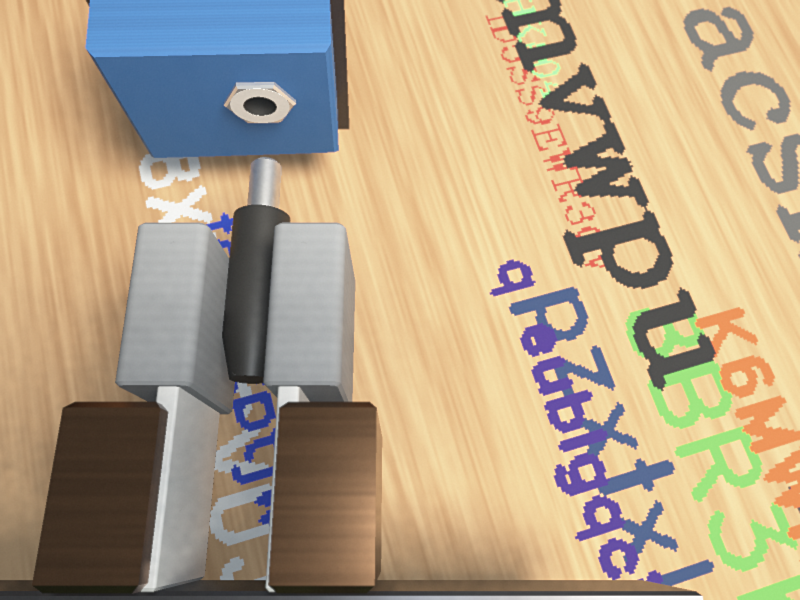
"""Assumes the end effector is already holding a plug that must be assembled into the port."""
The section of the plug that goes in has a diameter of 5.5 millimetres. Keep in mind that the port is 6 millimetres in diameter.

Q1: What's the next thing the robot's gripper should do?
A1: Tilt the plug's tail end 4° right, pivoting on its tip. Move the plug 1 mm left and 2 mm to the near side. Then guide it straight in.
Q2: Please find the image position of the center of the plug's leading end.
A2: [266, 162]
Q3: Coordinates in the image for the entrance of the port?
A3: [260, 106]
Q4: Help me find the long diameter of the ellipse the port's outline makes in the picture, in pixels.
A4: 34
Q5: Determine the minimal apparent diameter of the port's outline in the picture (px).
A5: 19
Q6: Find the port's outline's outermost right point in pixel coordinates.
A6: [276, 107]
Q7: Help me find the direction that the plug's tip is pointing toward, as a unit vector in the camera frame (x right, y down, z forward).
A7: [0.00, -0.94, 0.33]
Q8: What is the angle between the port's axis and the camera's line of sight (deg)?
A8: 56
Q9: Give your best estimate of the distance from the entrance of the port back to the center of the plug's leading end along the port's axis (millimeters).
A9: 10
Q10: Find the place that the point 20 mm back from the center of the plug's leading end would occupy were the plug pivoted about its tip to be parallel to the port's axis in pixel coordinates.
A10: [266, 266]
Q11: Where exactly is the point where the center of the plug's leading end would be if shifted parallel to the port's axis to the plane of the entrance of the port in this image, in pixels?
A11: [266, 112]
